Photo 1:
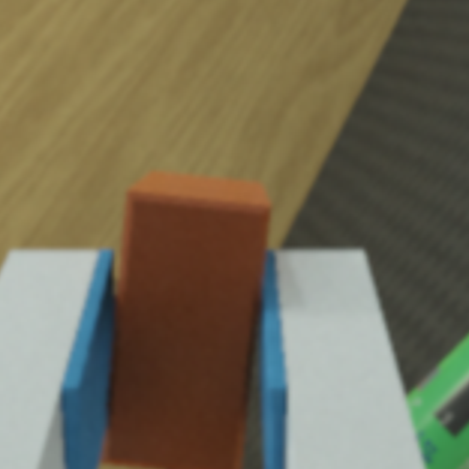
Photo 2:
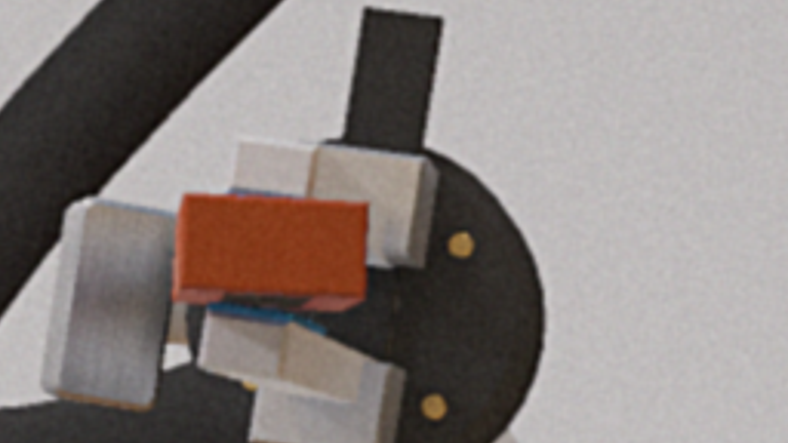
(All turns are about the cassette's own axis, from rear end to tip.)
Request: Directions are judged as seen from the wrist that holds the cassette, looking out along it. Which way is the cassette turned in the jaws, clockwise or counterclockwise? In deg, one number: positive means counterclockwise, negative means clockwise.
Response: -6

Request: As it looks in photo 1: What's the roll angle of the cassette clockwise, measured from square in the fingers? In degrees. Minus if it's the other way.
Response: +6

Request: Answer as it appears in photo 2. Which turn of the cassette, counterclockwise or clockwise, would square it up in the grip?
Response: clockwise

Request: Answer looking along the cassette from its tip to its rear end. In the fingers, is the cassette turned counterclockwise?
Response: yes
